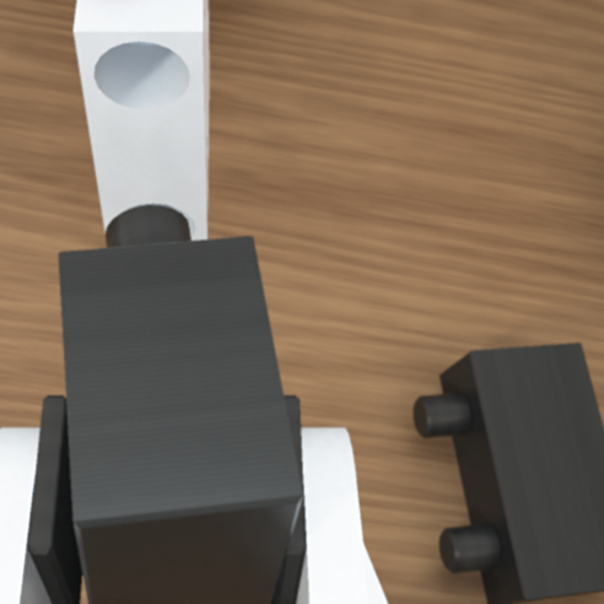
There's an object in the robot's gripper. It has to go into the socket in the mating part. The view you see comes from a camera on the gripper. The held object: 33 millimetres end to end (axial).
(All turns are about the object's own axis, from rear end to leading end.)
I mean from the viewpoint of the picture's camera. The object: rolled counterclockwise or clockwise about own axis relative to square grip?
Clockwise
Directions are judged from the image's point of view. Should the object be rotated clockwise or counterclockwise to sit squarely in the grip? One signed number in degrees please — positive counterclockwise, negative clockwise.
+3
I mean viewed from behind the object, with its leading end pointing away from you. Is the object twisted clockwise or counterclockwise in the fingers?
Clockwise
